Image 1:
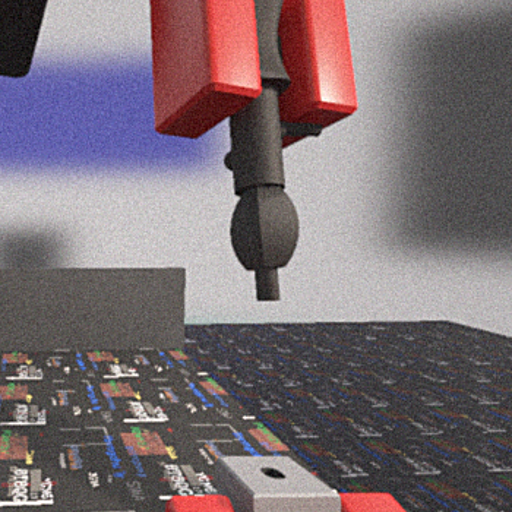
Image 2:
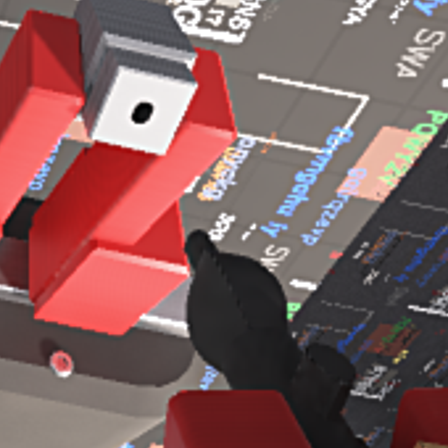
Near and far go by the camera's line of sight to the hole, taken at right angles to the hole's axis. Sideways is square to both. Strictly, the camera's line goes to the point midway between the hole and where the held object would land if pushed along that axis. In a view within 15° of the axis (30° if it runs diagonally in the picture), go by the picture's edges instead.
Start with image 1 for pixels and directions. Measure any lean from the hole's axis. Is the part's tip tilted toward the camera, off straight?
Yes.
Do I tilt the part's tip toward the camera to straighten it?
No.
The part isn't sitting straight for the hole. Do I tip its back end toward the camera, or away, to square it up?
Toward
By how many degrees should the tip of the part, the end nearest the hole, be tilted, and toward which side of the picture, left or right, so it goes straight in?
3.0° to the left
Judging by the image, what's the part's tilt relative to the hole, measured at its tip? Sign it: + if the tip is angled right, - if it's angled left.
3.0°
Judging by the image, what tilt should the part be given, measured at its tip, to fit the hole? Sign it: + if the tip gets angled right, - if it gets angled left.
-3.0°
